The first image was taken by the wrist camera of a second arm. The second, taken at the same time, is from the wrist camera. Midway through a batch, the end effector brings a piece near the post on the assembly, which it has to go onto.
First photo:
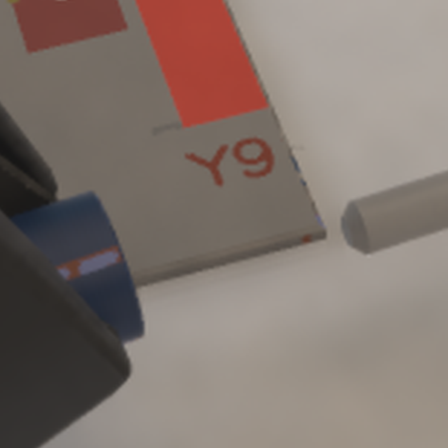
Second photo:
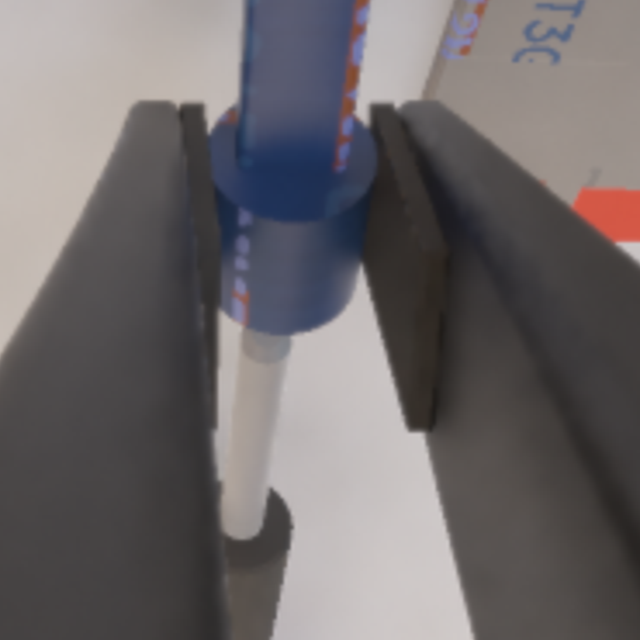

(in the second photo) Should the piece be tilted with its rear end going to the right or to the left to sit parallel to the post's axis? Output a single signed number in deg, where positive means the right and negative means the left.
+1

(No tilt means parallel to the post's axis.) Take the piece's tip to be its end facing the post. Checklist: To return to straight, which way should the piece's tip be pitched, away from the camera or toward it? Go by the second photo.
The tip should be pitched 2° away from the camera.

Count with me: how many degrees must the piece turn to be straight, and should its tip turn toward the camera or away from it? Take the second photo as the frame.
2 degrees, away from the camera.

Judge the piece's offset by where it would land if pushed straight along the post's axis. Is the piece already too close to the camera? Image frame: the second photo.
Yes

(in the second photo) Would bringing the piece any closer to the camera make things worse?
Yes

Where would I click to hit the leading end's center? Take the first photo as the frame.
(118, 263)

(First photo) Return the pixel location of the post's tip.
(346, 231)

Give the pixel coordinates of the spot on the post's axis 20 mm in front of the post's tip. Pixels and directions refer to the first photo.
(149, 294)

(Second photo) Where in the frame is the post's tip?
(266, 335)

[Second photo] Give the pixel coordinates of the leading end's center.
(280, 271)

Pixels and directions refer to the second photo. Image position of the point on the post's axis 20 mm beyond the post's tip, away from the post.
(281, 229)

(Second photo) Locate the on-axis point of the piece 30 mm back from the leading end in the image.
(300, 53)

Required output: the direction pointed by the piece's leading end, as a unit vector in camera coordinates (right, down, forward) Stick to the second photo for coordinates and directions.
[0.02, 0.61, 0.79]

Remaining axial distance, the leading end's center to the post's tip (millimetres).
22.4 mm

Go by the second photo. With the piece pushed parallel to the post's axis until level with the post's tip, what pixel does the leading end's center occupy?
(263, 387)

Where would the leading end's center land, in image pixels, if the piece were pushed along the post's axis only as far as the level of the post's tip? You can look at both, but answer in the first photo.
(347, 191)

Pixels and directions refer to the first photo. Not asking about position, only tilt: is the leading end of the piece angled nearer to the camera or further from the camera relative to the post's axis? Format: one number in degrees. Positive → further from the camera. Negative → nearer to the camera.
-1
